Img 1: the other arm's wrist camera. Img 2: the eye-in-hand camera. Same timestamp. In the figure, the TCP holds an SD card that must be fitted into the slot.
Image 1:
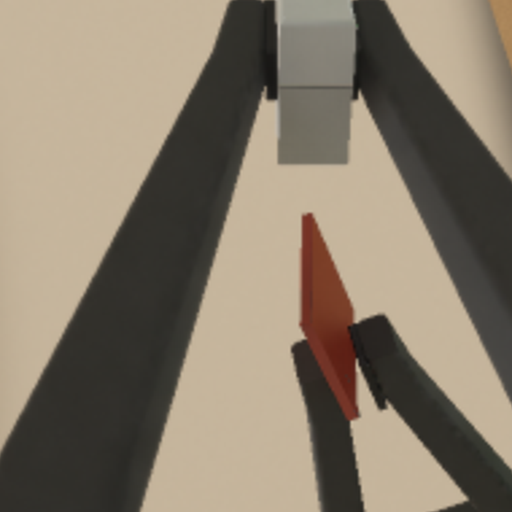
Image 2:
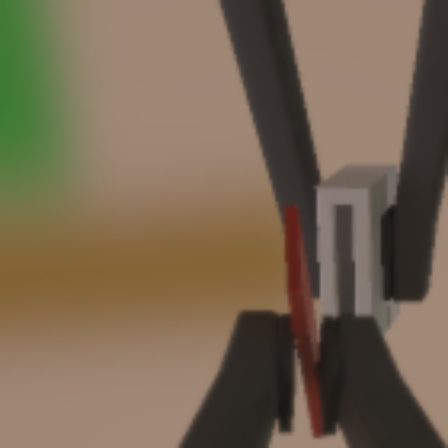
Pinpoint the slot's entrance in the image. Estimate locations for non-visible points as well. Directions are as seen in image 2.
(345, 270)
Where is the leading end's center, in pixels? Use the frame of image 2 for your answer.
(301, 272)
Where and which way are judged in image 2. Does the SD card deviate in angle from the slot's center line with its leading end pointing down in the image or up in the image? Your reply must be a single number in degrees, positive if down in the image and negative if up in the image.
-8
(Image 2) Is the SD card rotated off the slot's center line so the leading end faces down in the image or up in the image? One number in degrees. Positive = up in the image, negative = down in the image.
8
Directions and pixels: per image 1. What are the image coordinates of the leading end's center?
(306, 265)
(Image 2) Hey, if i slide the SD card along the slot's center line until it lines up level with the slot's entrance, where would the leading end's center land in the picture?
(344, 232)
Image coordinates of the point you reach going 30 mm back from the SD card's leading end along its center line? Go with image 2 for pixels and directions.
(307, 361)
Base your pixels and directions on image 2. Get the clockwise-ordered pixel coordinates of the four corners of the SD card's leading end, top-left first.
(283, 206), (296, 204), (318, 333), (306, 335)
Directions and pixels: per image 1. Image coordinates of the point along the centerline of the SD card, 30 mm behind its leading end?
(348, 356)
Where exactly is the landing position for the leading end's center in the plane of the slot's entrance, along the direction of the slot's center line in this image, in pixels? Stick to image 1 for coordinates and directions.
(310, 134)
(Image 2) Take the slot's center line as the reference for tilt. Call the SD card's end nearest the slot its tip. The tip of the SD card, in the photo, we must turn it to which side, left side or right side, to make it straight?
right
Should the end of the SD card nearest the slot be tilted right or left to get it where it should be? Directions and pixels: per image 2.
right
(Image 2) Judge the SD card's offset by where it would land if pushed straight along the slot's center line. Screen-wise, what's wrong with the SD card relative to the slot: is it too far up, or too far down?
It's too far up on the screen.
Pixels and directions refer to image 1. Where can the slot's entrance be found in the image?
(307, 110)
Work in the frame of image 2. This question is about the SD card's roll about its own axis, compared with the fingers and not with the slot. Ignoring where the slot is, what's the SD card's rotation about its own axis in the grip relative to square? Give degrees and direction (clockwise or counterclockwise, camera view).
13° counterclockwise
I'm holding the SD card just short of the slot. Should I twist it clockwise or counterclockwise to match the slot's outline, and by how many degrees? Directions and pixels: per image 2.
Clockwise, 5 degrees.
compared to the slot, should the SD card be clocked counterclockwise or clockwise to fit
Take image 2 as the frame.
clockwise
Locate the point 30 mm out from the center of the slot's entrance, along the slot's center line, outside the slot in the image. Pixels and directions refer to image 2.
(298, 318)
